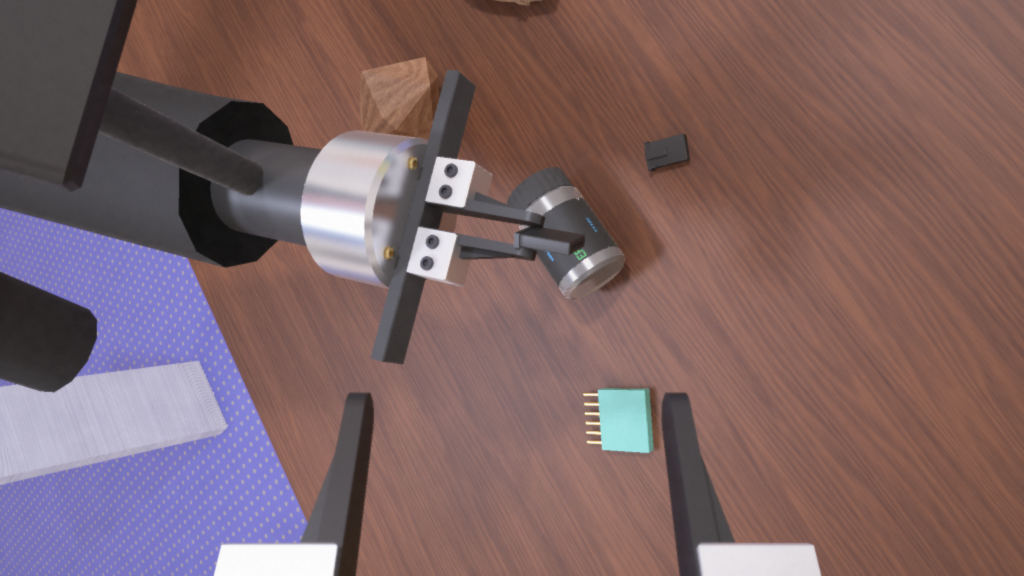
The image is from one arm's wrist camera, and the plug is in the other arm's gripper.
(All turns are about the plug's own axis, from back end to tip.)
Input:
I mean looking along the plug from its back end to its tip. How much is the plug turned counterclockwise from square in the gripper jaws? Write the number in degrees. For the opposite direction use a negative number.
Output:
-26
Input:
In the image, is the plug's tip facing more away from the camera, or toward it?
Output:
Toward
